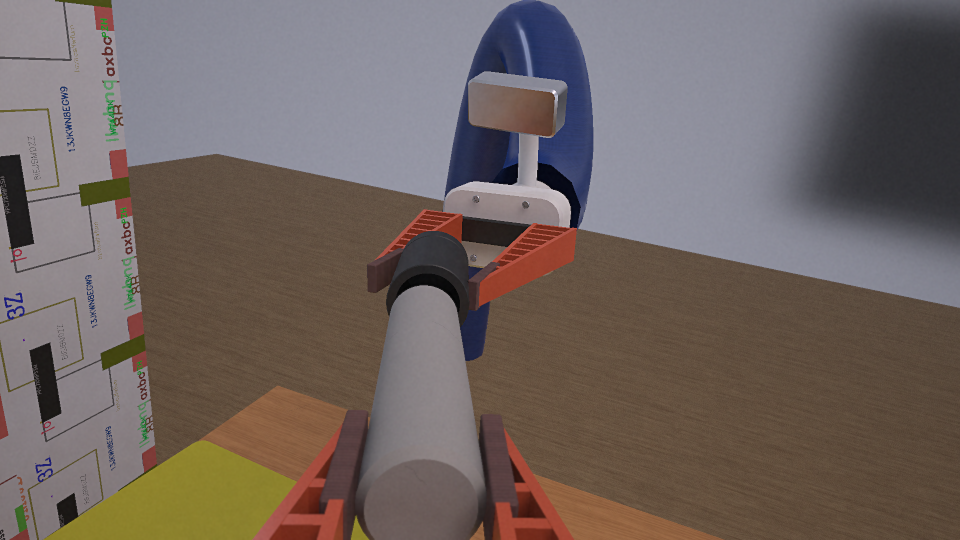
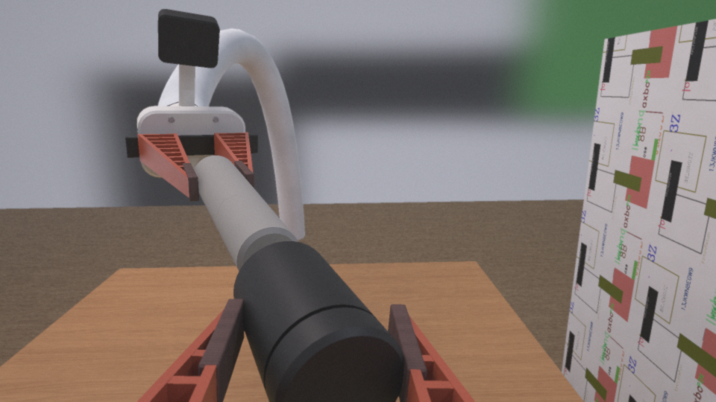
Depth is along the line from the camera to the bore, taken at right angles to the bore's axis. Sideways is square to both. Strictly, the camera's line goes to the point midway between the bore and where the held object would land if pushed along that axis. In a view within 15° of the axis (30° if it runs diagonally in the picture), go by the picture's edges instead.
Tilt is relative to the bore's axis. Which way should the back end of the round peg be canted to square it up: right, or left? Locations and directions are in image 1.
It should be canted left.
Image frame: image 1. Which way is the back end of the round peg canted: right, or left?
It's canted right.
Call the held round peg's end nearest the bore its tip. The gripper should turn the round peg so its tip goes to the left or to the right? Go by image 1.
So the tip goes to the right.
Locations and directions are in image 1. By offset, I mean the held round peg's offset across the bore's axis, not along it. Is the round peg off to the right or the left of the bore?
It's off to the left.
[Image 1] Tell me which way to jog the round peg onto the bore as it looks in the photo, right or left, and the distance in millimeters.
Right, 0.6 millimeters
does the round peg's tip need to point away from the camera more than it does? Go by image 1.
no
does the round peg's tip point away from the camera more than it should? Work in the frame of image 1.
yes
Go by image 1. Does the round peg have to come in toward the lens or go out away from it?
out
